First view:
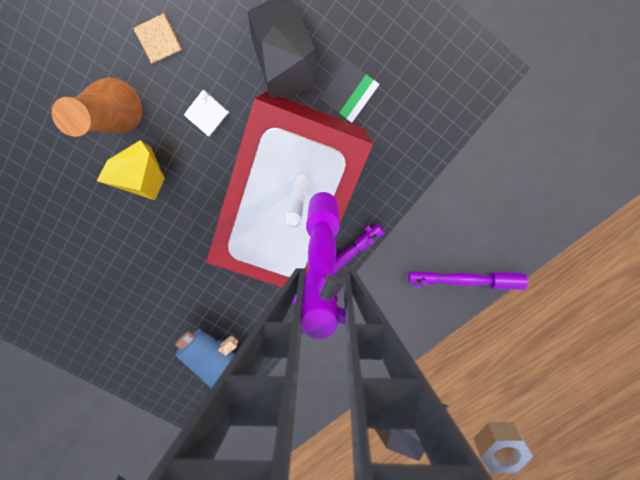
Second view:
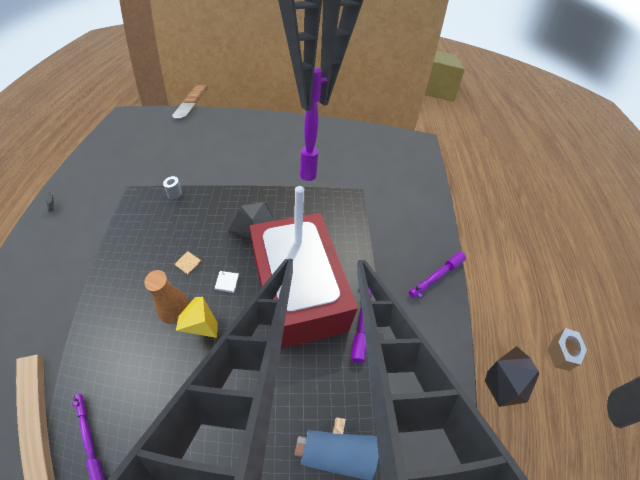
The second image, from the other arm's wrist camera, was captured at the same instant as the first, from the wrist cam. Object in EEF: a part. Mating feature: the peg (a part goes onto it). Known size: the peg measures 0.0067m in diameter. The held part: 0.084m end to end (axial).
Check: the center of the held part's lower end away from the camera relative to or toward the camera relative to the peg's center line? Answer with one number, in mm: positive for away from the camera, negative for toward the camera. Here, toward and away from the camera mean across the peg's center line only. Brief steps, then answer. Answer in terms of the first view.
The first view: leading end at (323, 205), peg at (293, 221)
The second view: leading end at (308, 176), peg at (299, 187)
Let g be the gap along the axis, d the offset away from the first view's camera, and s the offset to the right in the first view
s ≈ 11.6 mm
In the first view it looks -8.9 mm out along the axis: 0.37 g + 0.93 d - 0.08 s = -8.9
In the second view it looks 9.1 mm out along the axis: 0.73 g - 0.6 d + 0.32 s = 9.1
Solving: g = 0.3 mm, d = -8.7 mm
=> -8.7
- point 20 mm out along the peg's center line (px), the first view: (289, 240)
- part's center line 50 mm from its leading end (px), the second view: (311, 118)
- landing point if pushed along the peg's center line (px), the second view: (308, 176)
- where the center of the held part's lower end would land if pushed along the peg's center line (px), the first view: (323, 205)
